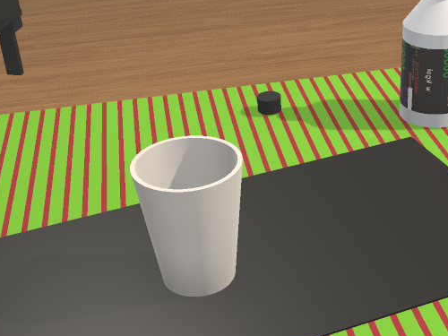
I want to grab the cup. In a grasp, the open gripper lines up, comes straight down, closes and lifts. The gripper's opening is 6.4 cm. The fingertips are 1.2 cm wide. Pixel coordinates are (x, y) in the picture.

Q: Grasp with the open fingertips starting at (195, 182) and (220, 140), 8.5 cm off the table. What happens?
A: It's held firmly, and lifts cleanly.
